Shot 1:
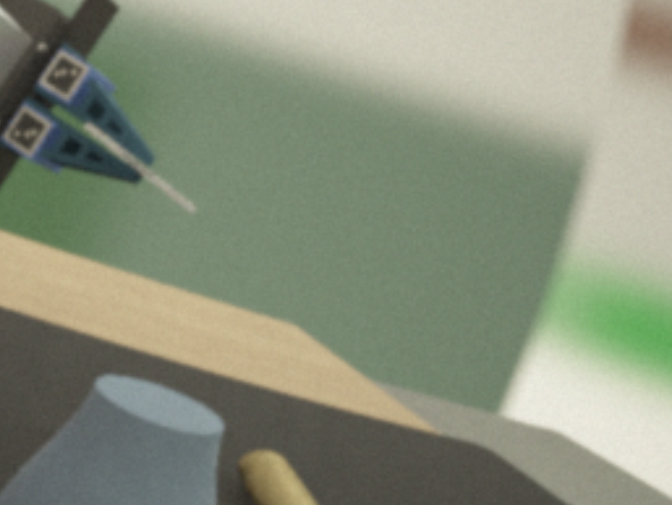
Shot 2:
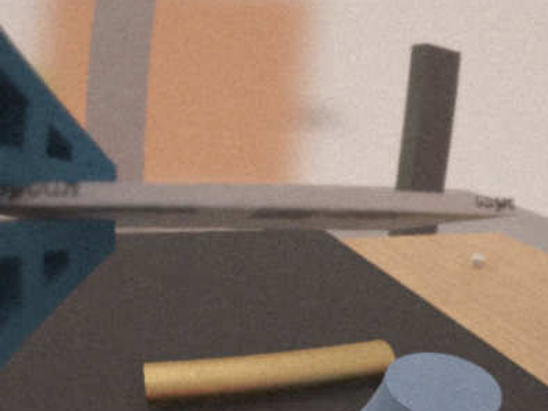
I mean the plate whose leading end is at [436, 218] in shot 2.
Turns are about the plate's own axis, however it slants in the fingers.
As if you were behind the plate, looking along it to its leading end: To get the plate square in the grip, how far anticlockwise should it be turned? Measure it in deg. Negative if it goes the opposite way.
-4
